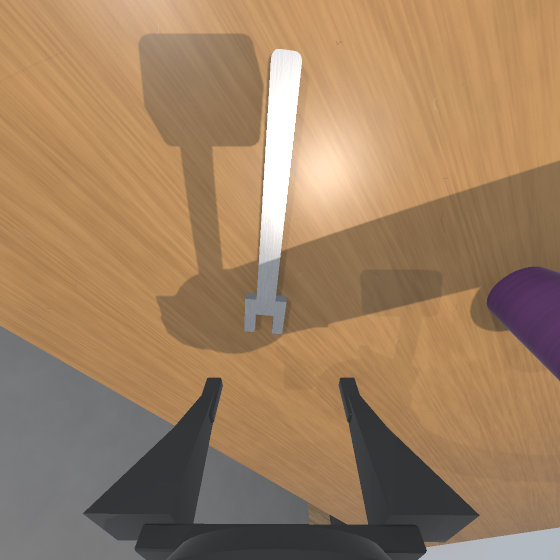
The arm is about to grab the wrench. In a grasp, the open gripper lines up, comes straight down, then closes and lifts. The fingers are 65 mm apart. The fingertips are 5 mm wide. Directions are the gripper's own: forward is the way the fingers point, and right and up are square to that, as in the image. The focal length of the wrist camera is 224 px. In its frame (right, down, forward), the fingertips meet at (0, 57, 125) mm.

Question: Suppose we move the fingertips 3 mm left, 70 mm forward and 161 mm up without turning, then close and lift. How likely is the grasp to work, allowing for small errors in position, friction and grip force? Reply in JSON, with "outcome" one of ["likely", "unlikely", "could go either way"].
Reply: {"outcome": "unlikely"}

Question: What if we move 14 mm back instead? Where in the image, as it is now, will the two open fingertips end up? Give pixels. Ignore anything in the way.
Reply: (216, 406) and (345, 406)

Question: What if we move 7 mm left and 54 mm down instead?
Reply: (222, 432) and (318, 432)
